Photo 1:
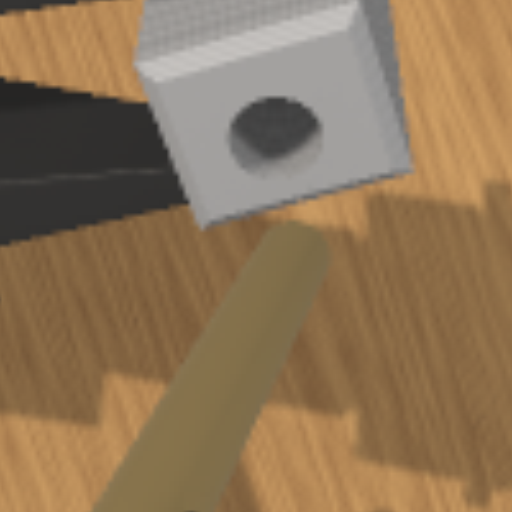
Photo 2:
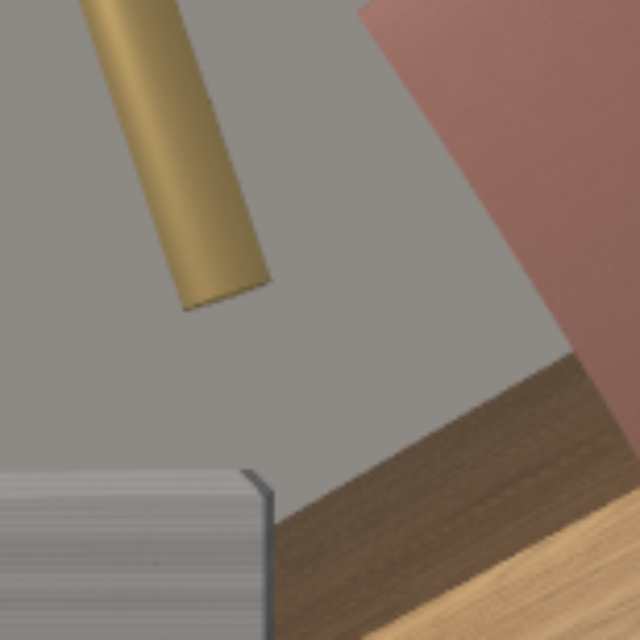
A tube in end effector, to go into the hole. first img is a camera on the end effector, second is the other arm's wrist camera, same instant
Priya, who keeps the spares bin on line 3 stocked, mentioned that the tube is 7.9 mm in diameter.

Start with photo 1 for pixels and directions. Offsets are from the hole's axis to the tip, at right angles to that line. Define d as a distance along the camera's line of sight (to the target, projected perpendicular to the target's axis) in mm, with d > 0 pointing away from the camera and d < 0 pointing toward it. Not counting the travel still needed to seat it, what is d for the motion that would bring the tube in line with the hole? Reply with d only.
-6.3
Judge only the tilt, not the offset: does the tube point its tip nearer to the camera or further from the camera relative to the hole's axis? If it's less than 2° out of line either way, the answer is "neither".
further
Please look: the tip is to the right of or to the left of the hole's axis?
right
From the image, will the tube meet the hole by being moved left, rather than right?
Yes
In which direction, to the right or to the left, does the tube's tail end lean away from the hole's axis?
left
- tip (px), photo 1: (294,256)
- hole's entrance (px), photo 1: (275,139)
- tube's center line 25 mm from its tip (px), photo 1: (252,330)
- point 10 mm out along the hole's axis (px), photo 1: (275,184)
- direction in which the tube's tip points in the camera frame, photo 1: [0.12, -0.39, 0.91]
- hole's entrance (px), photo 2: (149,469)
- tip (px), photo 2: (227,295)
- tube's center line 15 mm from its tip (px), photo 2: (171,130)
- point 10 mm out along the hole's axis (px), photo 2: (149,351)
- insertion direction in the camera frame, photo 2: [0.00, 1.00, 0.08]
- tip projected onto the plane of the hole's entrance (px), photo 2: (228,469)
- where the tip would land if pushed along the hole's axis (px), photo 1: (292,187)
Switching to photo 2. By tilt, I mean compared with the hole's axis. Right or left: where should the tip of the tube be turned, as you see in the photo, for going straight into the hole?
left
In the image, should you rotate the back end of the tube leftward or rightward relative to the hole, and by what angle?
Rightward, 18.7°
